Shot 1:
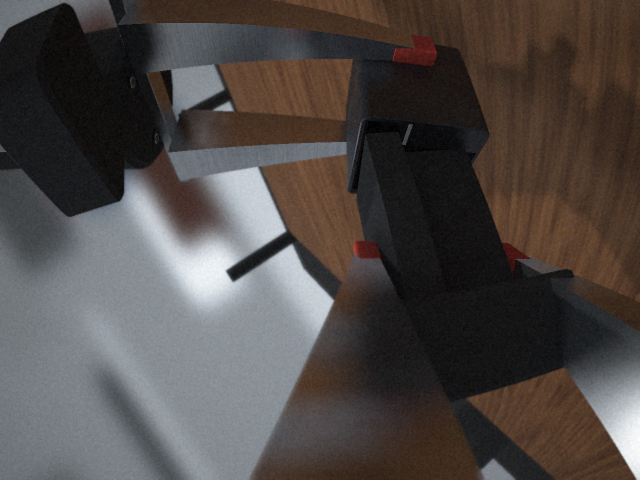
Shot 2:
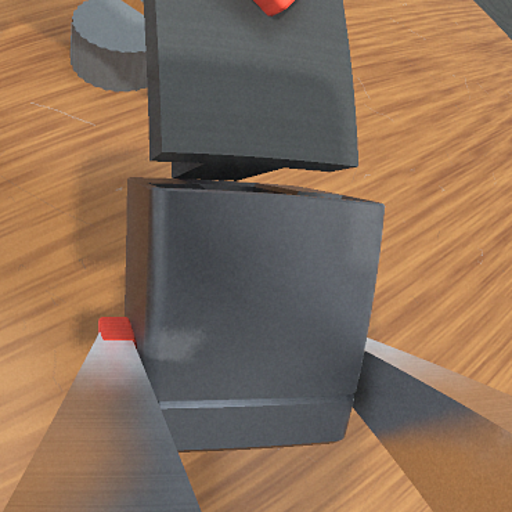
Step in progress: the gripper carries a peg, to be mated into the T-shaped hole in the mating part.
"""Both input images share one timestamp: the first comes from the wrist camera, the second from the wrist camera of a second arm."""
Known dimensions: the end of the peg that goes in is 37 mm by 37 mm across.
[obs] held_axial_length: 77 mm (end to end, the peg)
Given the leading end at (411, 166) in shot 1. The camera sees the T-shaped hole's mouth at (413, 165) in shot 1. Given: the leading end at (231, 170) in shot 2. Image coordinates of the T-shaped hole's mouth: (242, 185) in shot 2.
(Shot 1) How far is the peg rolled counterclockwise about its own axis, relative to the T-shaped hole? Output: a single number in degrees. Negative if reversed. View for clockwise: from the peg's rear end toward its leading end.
3.1

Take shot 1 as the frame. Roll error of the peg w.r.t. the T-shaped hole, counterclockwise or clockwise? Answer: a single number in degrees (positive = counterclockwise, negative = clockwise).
3.1

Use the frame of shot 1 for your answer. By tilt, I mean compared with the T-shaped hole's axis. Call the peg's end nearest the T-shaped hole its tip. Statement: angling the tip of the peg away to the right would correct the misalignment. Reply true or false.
true

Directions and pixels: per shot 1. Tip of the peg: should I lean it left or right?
Right.

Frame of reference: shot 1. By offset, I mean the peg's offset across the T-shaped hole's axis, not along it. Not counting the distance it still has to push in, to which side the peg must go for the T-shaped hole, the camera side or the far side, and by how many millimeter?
To the far side, 3.7 mm.

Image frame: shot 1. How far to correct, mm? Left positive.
-0.8 mm

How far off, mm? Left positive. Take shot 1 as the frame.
0.8 mm
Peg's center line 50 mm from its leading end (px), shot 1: (450, 302)
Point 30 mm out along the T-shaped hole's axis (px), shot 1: (422, 239)
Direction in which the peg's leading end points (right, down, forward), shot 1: [-0.14, -0.89, 0.44]
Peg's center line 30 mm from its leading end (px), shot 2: (224, 33)
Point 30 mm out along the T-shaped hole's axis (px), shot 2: (244, 44)
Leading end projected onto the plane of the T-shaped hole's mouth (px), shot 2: (230, 185)
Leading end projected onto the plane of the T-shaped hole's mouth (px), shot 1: (410, 159)

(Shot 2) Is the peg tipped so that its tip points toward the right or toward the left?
Its tip points toward the right.
